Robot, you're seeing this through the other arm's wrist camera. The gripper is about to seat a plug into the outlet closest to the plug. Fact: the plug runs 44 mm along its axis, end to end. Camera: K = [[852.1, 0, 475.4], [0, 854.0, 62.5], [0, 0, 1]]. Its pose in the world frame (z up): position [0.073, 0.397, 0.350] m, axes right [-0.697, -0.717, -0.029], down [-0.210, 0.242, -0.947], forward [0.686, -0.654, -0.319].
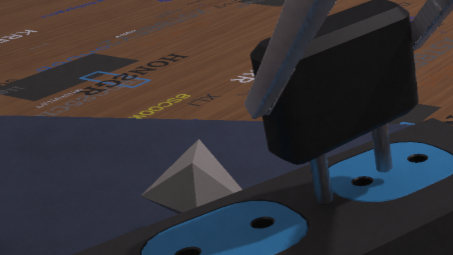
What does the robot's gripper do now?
Swing the plug's upper end 3 deg right and 5 deg to the far side, pivoting on its tip. Move the plug 9.4 mm right and 11.8 mm to the far side. Then slide it straight in.
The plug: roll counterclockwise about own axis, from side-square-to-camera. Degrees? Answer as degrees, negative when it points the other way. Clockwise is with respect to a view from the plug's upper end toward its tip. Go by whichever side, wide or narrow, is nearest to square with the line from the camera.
33
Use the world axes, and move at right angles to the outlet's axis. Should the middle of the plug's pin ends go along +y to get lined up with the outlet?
No
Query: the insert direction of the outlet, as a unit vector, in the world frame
[0.00, 0.00, -1.00]
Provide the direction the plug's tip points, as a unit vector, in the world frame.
[0.05, -0.10, -0.99]
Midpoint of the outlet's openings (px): (390, 169)
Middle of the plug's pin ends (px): (355, 184)
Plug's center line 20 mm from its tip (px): (345, 114)
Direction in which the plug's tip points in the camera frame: [0.07, 0.91, 0.41]
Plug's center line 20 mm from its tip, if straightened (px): (349, 111)
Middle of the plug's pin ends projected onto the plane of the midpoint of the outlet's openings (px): (356, 192)
